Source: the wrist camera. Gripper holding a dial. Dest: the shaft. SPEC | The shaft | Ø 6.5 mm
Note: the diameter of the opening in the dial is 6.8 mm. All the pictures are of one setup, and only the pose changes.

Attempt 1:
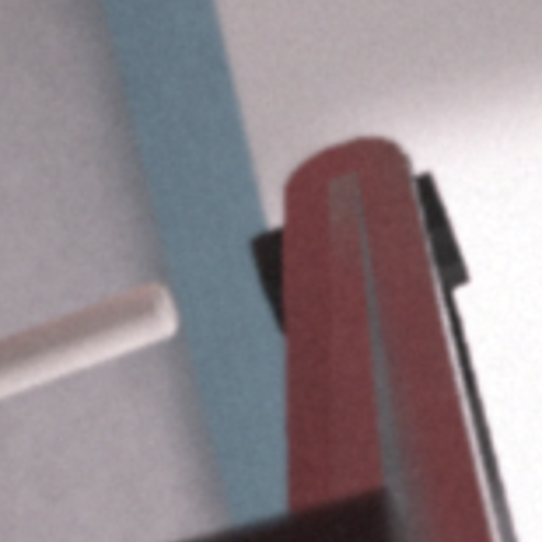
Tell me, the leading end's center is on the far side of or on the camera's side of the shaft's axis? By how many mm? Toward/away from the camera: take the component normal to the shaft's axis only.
2.3 mm to the far side
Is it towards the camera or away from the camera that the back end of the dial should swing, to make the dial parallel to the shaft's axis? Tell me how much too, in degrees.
0 degrees
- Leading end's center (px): (270, 291)
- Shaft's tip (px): (169, 305)

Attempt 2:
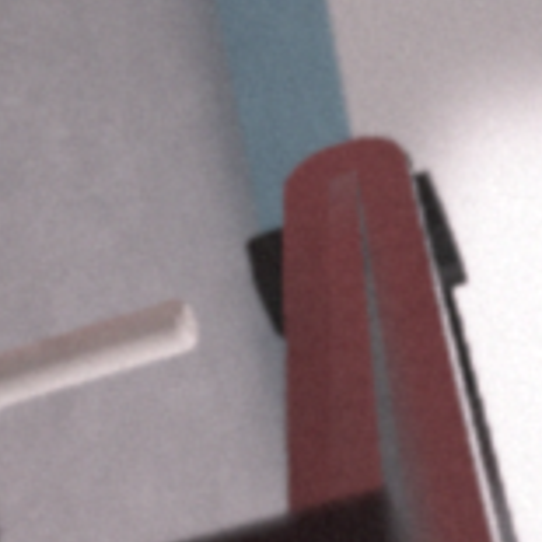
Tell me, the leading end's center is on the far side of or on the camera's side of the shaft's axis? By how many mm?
3.9 mm to the camera's side
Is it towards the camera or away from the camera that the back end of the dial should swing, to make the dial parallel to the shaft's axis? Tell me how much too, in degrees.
0 degrees
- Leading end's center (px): (269, 292)
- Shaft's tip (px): (190, 321)

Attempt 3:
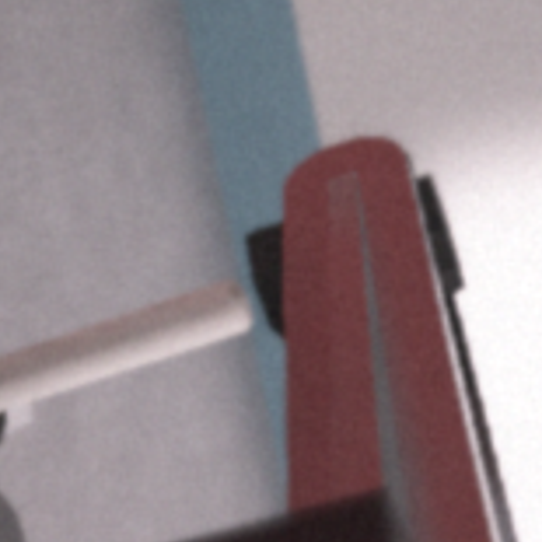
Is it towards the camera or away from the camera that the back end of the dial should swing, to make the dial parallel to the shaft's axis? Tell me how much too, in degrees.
2 degrees away
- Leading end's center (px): (265, 286)
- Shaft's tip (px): (244, 302)

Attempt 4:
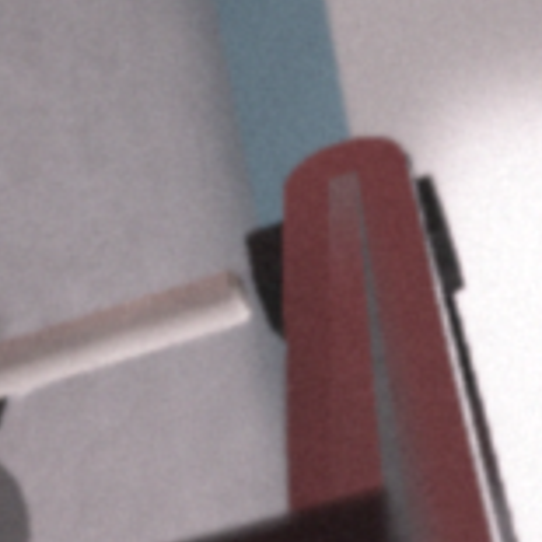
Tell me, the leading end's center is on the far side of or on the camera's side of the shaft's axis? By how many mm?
0.0 mm
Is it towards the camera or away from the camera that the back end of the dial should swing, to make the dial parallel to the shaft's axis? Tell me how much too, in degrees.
0 degrees
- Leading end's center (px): (265, 286)
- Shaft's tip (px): (244, 293)

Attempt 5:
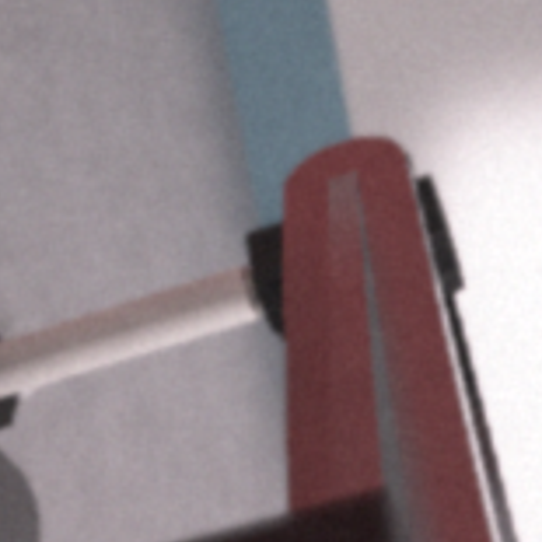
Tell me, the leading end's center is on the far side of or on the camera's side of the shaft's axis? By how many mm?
0.0 mm
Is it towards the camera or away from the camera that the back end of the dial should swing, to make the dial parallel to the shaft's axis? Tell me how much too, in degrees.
0 degrees
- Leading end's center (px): (265, 286)
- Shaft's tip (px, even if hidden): (258, 289)

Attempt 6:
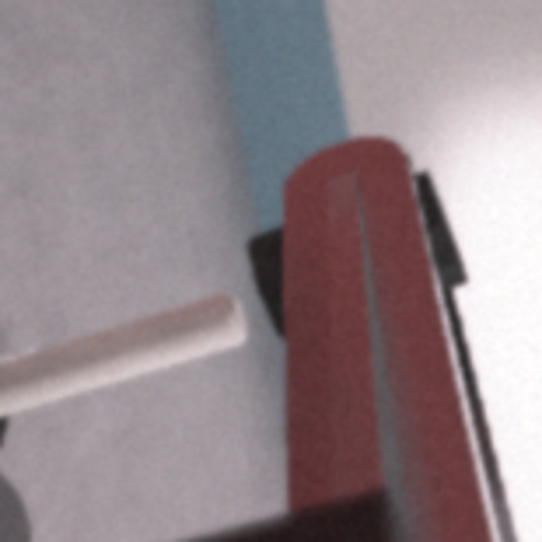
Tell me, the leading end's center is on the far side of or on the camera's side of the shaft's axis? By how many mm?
4.0 mm to the camera's side
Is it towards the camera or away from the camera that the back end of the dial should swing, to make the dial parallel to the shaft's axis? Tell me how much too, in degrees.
0 degrees
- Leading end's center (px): (269, 292)
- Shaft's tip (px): (240, 315)

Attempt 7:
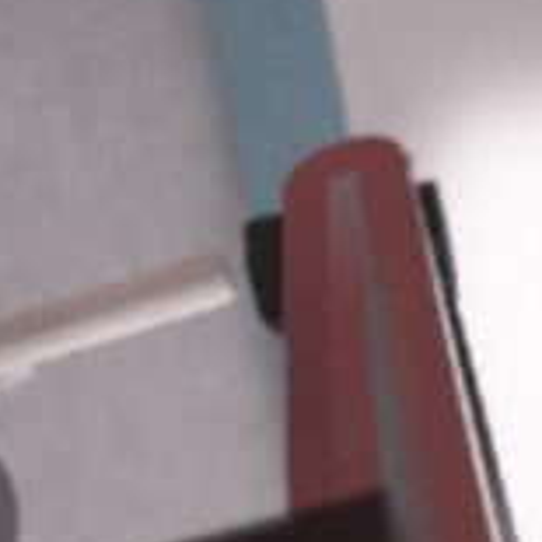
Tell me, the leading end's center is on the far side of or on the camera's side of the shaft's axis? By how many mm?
1.0 mm to the far side
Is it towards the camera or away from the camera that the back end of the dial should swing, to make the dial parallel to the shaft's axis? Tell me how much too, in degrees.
1 degree away
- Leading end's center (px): (260, 275)
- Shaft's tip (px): (228, 273)

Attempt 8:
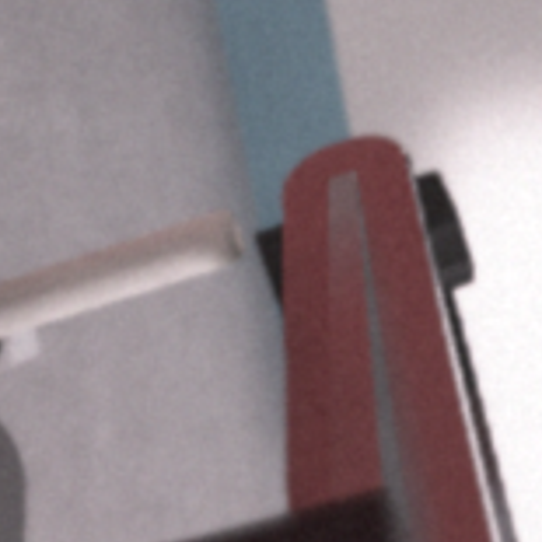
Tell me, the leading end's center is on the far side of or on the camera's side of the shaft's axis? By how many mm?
3.0 mm to the camera's side
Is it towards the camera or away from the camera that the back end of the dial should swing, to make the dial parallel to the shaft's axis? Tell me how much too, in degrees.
10 degrees towards
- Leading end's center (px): (272, 288)
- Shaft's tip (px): (237, 233)
